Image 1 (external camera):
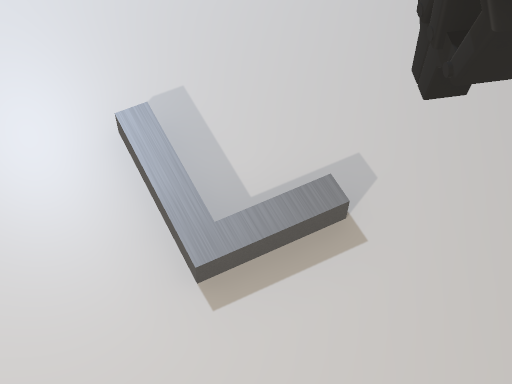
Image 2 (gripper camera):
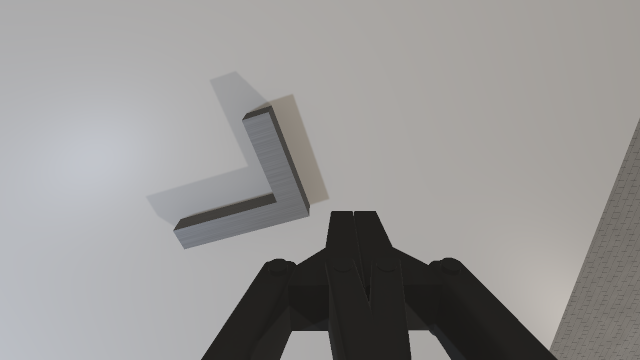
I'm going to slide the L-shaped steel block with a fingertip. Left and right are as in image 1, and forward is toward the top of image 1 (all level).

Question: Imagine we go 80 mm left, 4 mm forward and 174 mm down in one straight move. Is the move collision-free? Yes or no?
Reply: No
